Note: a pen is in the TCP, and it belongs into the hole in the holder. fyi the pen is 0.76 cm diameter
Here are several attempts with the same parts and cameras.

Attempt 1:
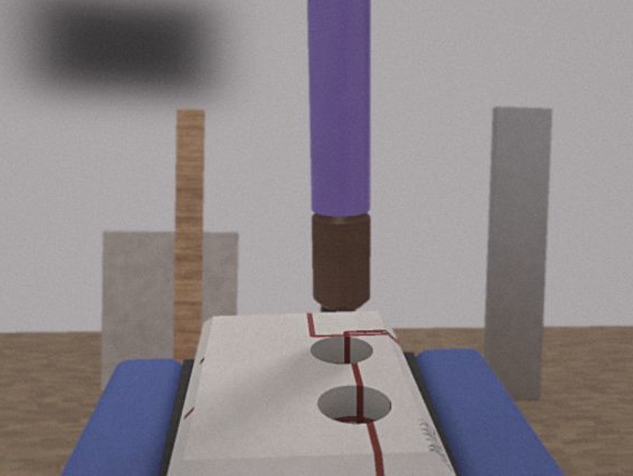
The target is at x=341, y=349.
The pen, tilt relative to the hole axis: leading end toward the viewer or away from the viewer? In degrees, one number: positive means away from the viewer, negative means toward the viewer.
-0.1

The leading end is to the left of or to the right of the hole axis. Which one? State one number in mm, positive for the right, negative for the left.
0

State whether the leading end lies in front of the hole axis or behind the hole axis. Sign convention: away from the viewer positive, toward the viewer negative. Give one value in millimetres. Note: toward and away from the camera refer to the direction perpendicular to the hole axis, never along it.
0

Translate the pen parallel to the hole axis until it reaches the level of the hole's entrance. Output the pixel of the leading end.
x=342, y=349

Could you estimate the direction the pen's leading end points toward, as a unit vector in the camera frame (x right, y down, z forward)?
[0.03, 0.97, 0.24]

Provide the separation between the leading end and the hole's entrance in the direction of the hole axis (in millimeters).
7 mm

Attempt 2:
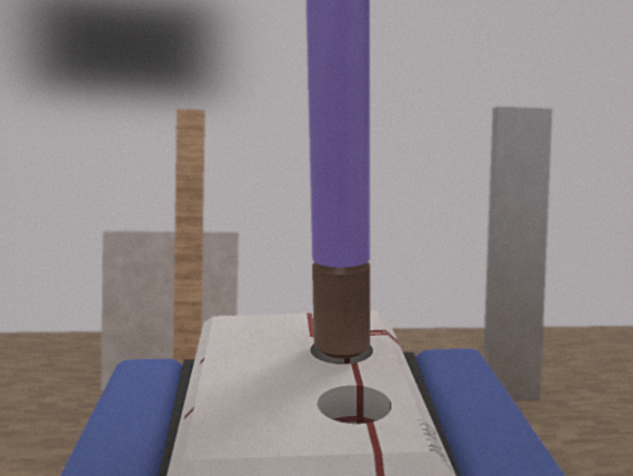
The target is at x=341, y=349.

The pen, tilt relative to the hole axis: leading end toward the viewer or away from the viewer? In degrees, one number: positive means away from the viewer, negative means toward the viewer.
-0.2

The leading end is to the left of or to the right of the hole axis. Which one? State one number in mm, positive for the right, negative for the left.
0

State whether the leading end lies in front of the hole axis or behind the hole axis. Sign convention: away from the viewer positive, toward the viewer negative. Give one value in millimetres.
0

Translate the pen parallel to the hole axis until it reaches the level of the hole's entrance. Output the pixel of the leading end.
x=342, y=350

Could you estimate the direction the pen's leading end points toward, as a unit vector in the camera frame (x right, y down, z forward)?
[0.03, 0.97, 0.23]

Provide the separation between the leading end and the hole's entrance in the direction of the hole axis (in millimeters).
0 mm

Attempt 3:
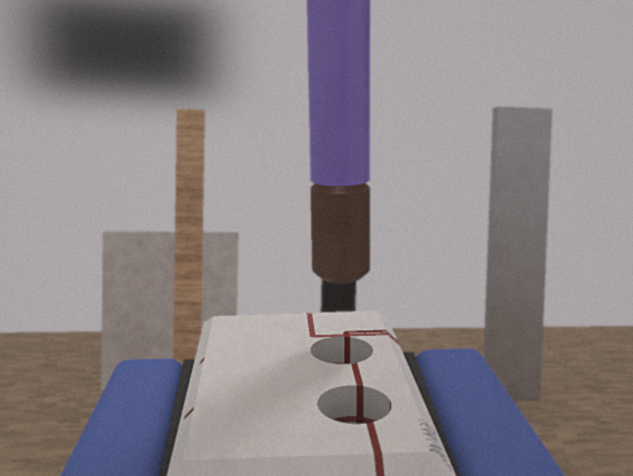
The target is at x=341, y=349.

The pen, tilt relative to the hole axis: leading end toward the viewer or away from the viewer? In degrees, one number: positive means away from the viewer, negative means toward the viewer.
0.0

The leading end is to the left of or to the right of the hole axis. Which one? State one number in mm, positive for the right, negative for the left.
0

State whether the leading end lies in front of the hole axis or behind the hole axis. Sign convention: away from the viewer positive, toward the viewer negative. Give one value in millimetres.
0

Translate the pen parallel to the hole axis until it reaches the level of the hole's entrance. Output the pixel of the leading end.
x=341, y=349

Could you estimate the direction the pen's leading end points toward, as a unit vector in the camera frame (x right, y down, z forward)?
[0.03, 0.97, 0.24]

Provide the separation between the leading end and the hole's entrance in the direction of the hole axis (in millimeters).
10 mm

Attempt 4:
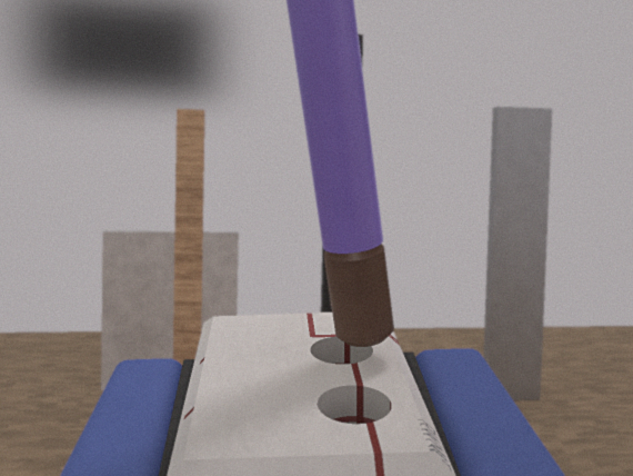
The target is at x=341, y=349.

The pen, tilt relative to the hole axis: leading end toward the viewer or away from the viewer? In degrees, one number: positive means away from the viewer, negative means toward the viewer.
1.5

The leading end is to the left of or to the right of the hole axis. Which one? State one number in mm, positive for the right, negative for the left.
3

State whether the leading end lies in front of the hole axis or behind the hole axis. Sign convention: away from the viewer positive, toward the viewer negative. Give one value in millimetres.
-3

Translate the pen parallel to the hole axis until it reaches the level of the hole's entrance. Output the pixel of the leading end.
x=365, y=359

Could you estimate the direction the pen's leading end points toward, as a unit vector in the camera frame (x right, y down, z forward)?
[0.16, 0.96, 0.25]

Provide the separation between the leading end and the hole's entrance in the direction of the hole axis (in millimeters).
3 mm

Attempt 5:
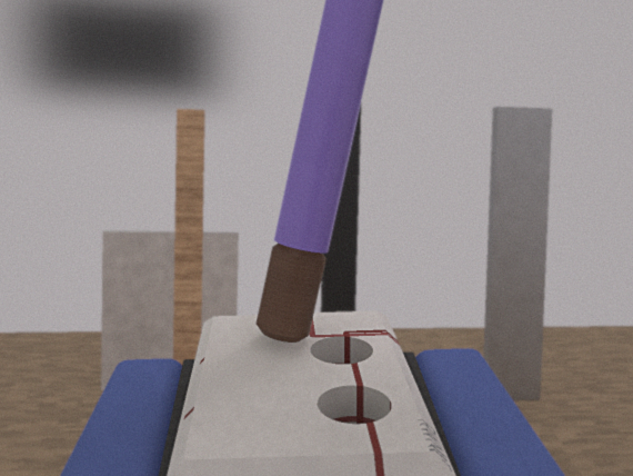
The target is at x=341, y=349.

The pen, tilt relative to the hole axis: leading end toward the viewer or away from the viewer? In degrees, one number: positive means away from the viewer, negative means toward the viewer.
-9.1

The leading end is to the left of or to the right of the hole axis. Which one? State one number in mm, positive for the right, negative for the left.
-8

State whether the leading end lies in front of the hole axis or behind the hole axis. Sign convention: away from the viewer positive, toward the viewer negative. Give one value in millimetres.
3

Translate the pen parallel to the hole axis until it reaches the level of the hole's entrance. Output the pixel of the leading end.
x=281, y=341

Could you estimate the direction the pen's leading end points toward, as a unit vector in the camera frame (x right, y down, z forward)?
[-0.21, 0.97, 0.09]

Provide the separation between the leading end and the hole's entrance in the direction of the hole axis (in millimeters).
1 mm

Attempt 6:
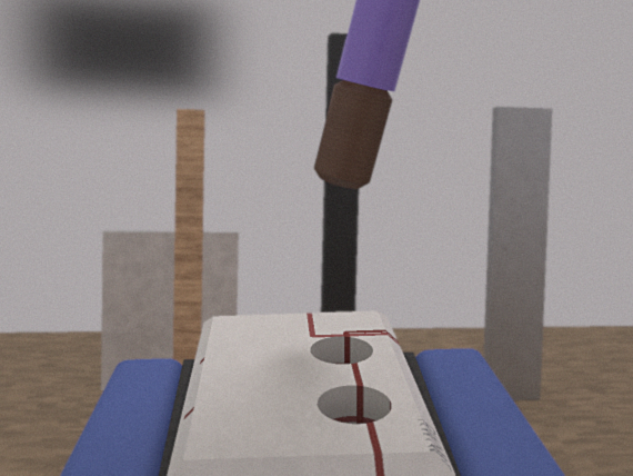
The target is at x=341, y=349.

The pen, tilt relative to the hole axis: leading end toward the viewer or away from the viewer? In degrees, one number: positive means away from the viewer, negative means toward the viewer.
-1.5

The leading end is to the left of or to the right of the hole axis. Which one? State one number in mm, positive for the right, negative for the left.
0

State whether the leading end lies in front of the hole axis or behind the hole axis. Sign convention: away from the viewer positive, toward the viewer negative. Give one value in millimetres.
2

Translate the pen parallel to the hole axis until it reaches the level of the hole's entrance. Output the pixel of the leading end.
x=341, y=341

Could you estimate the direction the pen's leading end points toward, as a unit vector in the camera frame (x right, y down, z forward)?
[-0.23, 0.95, 0.23]

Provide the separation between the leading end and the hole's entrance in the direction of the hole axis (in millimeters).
22 mm

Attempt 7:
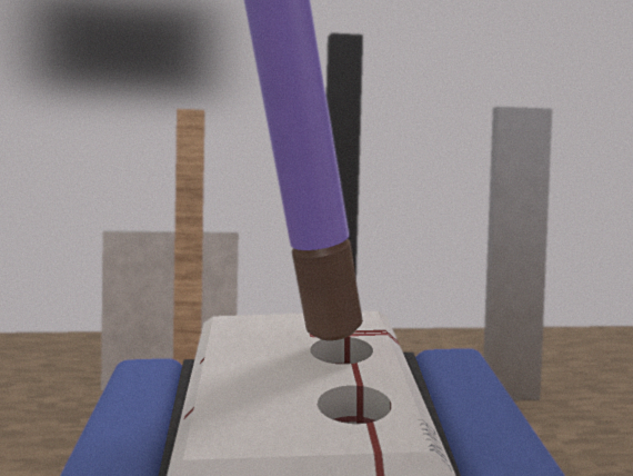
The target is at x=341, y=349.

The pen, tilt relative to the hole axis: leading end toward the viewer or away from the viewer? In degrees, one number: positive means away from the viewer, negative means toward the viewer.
2.0

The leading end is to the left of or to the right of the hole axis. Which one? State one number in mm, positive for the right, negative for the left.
-1

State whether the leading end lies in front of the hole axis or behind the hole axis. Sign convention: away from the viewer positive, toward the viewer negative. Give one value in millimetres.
-1

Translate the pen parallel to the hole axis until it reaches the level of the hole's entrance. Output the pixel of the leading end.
x=335, y=353

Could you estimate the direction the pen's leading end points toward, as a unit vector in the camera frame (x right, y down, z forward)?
[0.18, 0.95, 0.26]

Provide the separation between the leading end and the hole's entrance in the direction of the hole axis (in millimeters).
3 mm

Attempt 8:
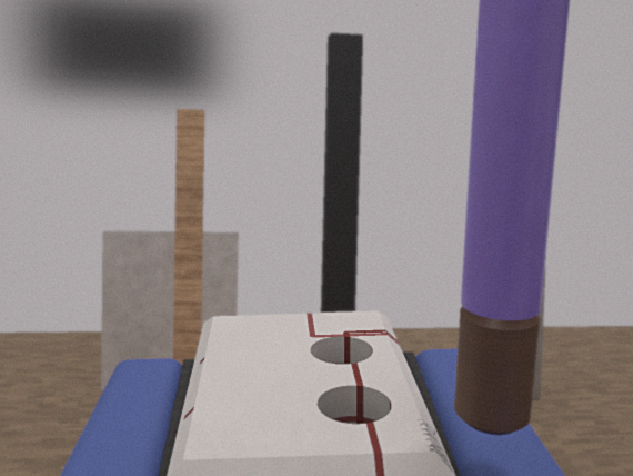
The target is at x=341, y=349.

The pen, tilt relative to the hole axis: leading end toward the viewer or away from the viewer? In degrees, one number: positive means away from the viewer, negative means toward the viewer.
0.7

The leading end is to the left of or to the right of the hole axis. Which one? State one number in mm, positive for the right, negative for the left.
17

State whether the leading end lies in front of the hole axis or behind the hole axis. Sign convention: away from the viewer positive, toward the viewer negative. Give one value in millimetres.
-17

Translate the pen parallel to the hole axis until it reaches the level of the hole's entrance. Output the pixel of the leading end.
x=490, y=432

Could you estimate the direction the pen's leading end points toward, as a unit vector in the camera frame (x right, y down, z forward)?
[0.01, 0.97, 0.25]

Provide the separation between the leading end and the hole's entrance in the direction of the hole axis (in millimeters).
1 mm
